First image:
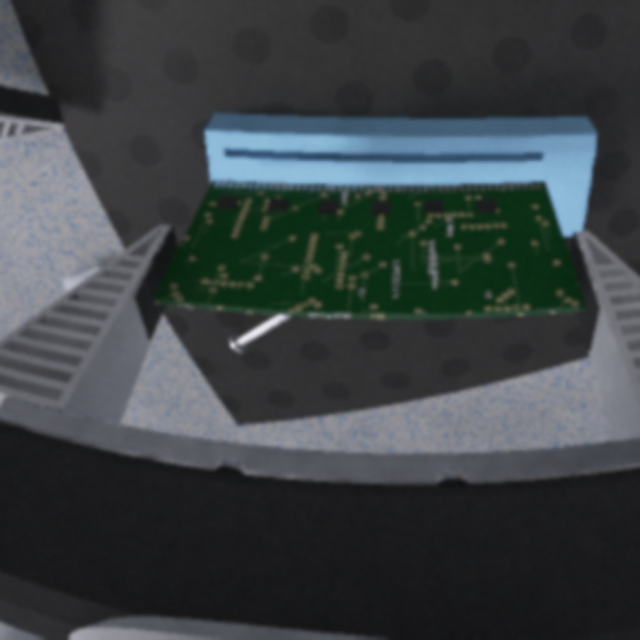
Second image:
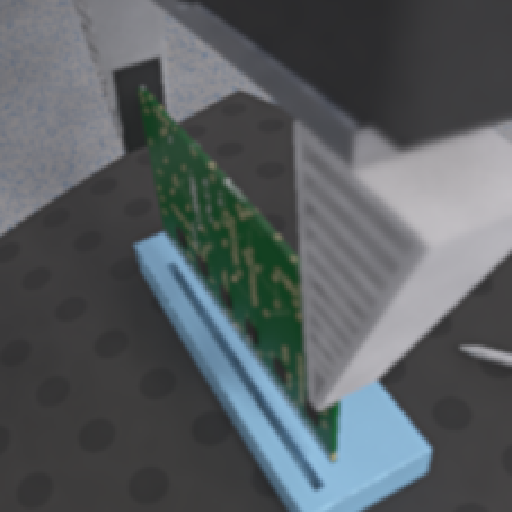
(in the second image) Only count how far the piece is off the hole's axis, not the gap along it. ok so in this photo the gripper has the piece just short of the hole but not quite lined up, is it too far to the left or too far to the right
too far to the right

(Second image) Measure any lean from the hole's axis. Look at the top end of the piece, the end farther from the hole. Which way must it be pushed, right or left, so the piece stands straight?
Left

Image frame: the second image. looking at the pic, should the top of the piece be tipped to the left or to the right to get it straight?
left

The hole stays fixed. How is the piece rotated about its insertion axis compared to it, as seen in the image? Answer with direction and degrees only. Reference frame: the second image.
counterclockwise 2 degrees

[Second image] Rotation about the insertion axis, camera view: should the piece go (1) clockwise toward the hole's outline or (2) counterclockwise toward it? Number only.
1

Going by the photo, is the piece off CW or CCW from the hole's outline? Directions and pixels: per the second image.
It's off 2° CCW.
